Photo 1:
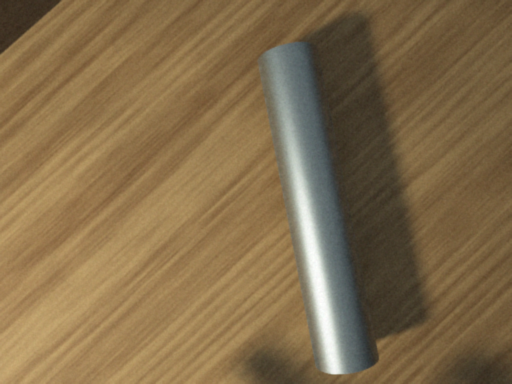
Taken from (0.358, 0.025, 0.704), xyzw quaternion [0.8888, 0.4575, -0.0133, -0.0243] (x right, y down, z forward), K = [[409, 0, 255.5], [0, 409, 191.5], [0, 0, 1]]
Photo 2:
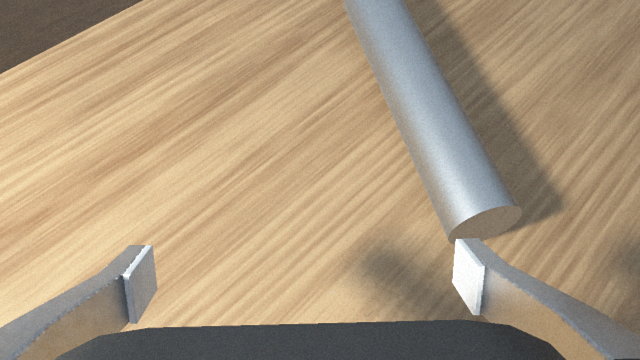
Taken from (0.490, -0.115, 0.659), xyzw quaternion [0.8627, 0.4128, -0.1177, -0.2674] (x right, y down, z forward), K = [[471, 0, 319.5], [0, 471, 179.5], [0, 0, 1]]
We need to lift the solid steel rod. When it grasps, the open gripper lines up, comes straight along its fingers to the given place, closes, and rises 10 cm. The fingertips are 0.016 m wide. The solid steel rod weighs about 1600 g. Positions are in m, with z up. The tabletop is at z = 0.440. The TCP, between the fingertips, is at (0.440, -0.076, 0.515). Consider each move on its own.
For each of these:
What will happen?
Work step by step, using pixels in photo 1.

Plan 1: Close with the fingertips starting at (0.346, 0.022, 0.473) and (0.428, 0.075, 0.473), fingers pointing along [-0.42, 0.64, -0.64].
Open fingertips: (239, 199) and (402, 264)
Their height above the table: 0.033 m
Way in: clear.
The fingers overlap it by 0.016 m from their tips.
They meet a corner or a slope.
That's too steep for friction to hold.
Answer: It slips out of the fingers as they lift.

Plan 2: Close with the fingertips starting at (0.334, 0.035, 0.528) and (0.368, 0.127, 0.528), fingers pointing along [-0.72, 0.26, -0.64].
Open fingertips: (244, 155) and (460, 96)
Their height above the table: 0.088 m
Way in: clear.
Between the pads: nothing. They close 0.058 m to the side of it.
Answer: The fingers miss it, and close on air.
